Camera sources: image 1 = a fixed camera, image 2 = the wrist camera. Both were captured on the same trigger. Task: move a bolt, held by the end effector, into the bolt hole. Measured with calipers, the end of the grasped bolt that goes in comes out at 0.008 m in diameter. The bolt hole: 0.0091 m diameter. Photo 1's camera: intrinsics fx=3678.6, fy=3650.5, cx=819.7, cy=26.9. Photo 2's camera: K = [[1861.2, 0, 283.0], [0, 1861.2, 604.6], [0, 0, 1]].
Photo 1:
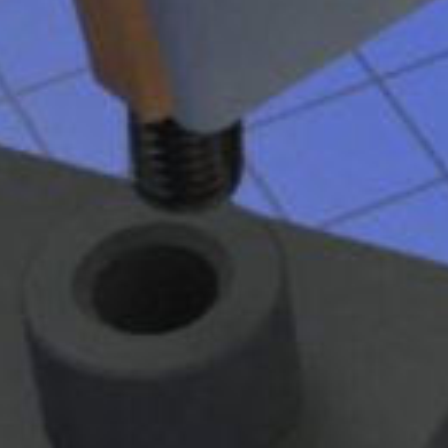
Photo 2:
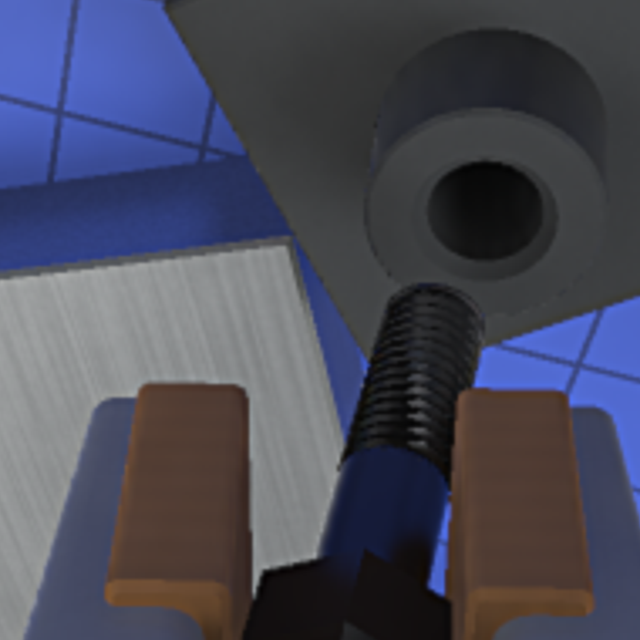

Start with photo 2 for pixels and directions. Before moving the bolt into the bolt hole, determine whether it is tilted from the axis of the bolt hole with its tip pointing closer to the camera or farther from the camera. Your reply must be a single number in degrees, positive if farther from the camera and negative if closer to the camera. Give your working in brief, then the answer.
If it were straight, the bolt would be seen about 36° from end-on
It's seen about 39° from end-on
Its back end leans 39 - 36 = 3° farther from the camera, so its tip points closer to the camera
=> -3

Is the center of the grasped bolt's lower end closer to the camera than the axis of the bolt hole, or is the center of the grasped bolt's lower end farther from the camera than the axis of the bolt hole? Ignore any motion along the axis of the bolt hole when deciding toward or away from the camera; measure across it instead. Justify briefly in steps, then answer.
Photo 2: tip at x=434, y=323, bolt hole at x=484, y=220
Photo 1: tip at x=185, y=175, bolt hole at x=153, y=278
Let g be the gap along the axis, d the offset away from photo 2's camera, and s the offset to the right in photo 2
s ≈ -3.0 mm
In photo 2 it looks 7.7 mm out along the axis: 0.54 g + 0.84 d + 0.02 s = 7.7
In photo 1 it looks 3.3 mm across the axis (right is positive): 0.88 d - 0.47 s = 3.3
Solving: g = 11.0 mm, d = 2.1 mm
=> Farther

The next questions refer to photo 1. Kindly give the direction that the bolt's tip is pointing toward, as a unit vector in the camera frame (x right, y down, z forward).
[-0.11, 0.72, 0.69]

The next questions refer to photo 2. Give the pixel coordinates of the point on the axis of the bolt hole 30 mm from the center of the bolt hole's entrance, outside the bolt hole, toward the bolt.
x=464, y=470

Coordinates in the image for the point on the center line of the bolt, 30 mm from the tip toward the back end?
x=359, y=616

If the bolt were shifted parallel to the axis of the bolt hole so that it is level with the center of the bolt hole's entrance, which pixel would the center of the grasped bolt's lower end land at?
x=443, y=239

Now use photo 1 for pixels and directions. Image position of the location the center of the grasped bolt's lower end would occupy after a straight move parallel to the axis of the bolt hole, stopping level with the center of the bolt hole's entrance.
x=202, y=287
